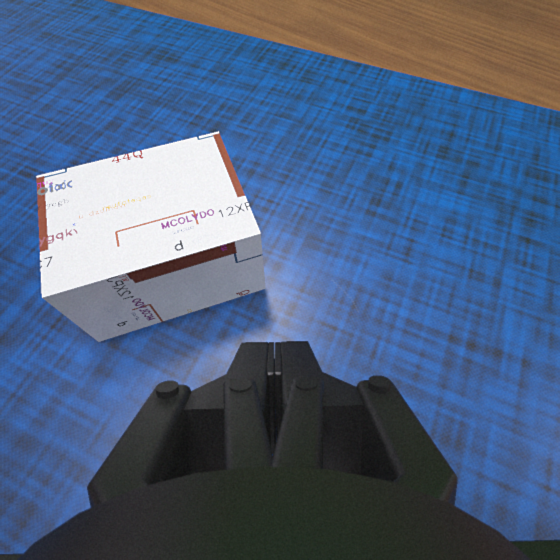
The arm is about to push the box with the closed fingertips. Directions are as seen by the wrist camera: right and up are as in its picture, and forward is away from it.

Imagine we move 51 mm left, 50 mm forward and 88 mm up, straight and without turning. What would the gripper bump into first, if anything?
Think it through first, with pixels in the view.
Path of the gripper's tip: (275, 378) to (156, 140)
Height above the table: 27 mm to 27 mm
After 33 mm, a finger hits the box at (200, 255).
Answer: The box

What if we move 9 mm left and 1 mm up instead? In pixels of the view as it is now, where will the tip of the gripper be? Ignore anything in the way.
(246, 375)

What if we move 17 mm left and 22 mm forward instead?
(228, 361)

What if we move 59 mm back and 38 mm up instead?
(270, 207)
